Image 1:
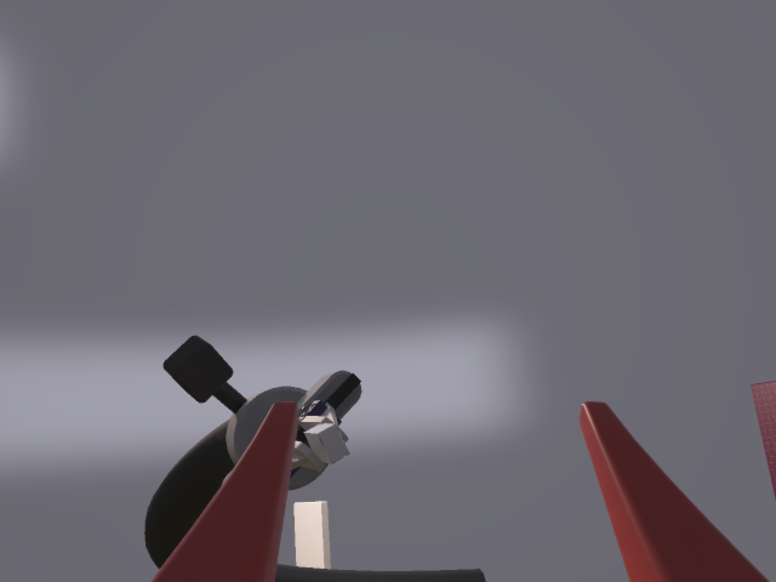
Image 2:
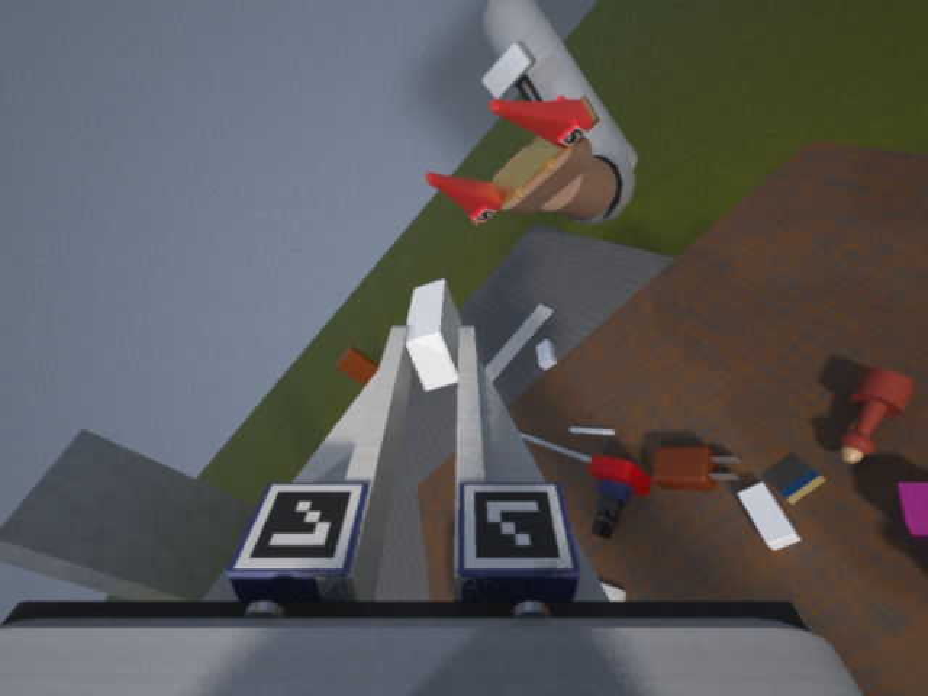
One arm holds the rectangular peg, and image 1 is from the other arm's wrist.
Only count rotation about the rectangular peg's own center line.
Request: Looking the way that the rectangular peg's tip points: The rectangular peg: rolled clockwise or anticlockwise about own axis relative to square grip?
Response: anticlockwise
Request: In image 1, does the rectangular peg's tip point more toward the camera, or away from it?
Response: toward
